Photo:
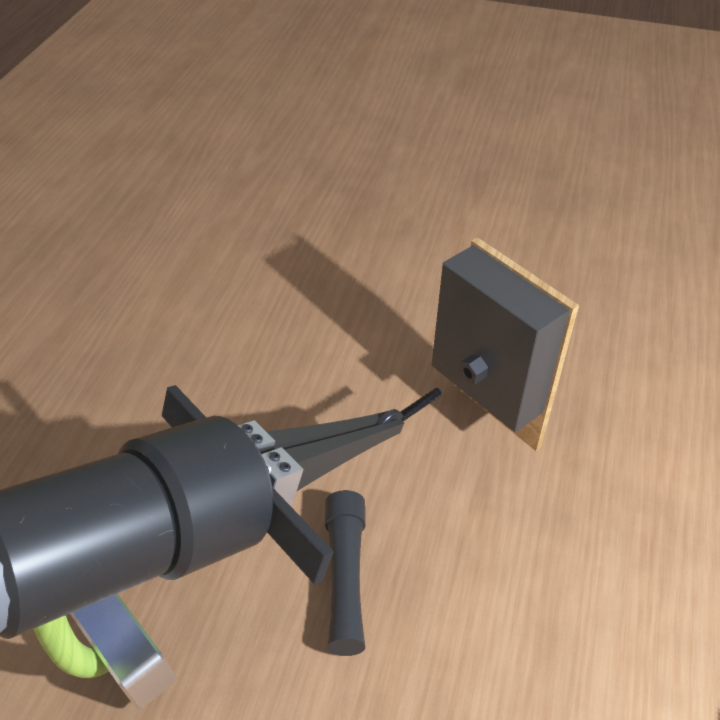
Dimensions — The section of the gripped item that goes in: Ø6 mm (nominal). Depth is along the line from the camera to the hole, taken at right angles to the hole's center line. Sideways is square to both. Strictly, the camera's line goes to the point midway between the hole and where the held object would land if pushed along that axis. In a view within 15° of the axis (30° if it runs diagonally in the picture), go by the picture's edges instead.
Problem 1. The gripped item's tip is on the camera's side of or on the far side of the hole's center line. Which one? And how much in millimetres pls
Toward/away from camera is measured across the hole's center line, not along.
7 mm to the far side
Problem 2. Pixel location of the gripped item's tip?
(439, 391)
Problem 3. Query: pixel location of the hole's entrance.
(467, 373)
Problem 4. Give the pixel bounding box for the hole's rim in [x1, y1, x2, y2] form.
[463, 367, 472, 378]
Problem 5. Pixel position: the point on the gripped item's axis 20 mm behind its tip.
(413, 408)
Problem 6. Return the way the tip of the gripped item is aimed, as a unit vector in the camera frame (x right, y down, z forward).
[0.76, -0.46, 0.46]
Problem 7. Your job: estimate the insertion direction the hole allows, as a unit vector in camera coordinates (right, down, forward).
[0.76, -0.46, 0.46]
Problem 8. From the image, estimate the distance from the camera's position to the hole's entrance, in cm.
50.9 cm
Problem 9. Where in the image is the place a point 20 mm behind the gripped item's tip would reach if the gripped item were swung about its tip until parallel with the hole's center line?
(413, 408)
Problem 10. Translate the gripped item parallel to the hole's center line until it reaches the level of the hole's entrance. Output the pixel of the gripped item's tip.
(461, 376)
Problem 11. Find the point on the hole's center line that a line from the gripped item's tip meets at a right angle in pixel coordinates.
(444, 388)
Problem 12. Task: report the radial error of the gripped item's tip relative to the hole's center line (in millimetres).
7
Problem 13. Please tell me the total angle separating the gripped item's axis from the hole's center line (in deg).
0.0
